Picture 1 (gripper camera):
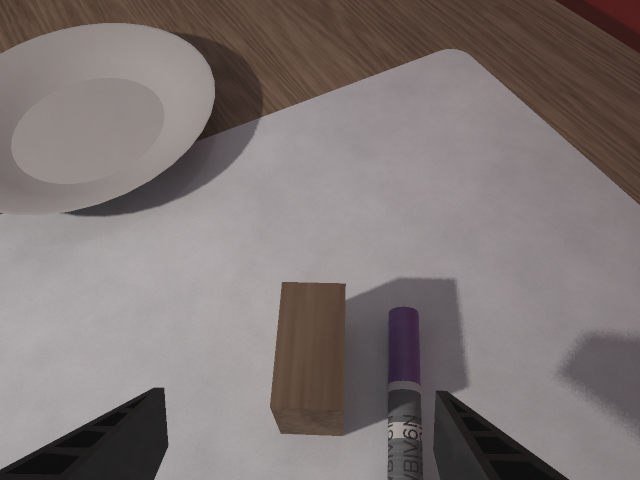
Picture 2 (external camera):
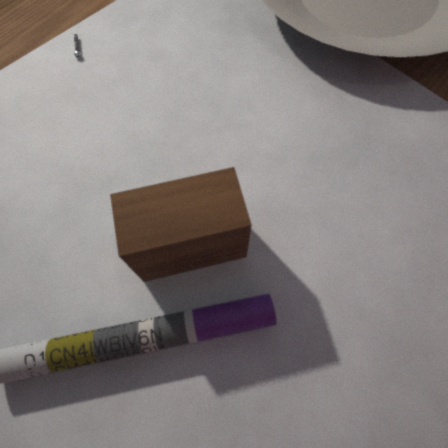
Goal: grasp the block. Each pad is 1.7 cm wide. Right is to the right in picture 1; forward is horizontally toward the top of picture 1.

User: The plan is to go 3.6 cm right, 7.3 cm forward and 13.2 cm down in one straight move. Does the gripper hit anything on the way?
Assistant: Yes
